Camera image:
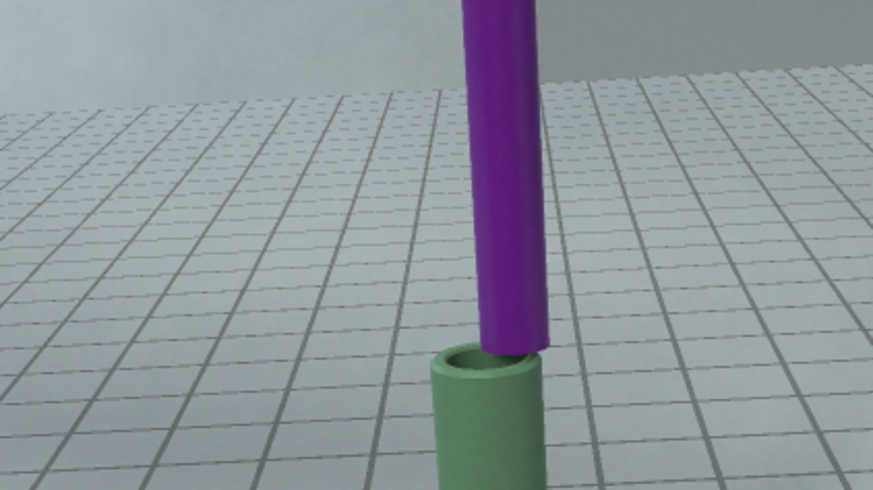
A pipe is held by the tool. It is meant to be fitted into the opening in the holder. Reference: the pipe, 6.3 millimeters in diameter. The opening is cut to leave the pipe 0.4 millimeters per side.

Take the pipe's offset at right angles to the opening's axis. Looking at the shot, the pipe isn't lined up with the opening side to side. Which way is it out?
Right
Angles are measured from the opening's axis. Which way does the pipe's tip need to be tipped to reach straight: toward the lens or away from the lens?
Away from the lens, by 5°.
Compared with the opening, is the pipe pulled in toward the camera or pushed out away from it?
Pushed out
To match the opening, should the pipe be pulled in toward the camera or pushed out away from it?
Pulled in
